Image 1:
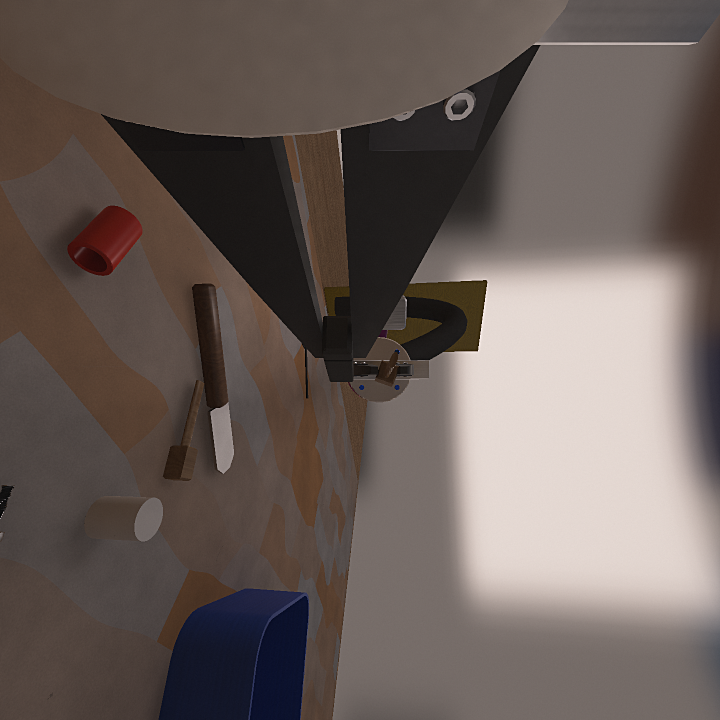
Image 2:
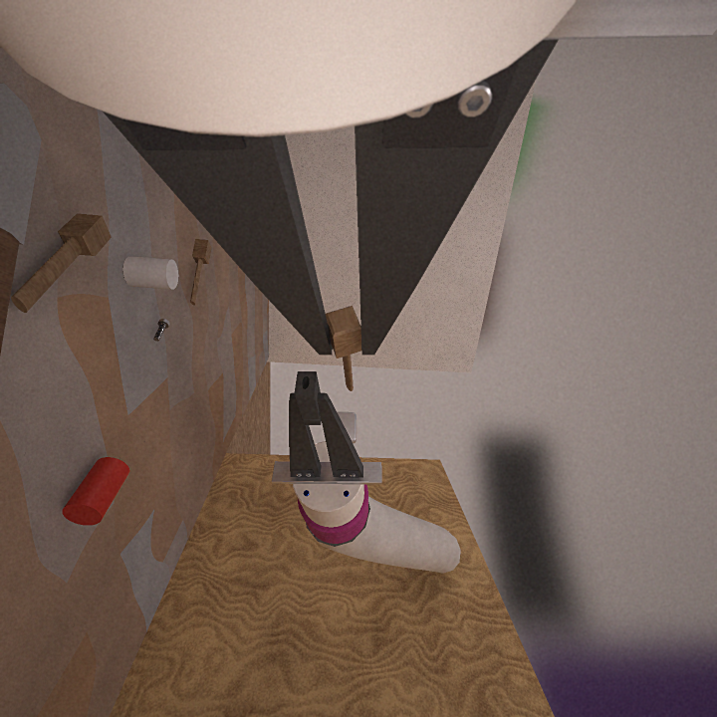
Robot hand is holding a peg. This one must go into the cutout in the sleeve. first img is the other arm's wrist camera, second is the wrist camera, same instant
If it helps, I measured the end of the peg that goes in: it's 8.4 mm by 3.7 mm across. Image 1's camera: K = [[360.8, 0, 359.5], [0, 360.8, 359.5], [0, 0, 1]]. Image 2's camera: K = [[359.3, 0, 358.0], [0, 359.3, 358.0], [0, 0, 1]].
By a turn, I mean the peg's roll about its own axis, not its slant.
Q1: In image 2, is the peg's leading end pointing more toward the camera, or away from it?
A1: Away
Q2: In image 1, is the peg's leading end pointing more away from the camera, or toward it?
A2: Toward
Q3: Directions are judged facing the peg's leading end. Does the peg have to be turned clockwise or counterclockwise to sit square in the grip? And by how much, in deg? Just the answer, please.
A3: Counterclockwise, 20°
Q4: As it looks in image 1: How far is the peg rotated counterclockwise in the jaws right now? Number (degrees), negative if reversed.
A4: -20
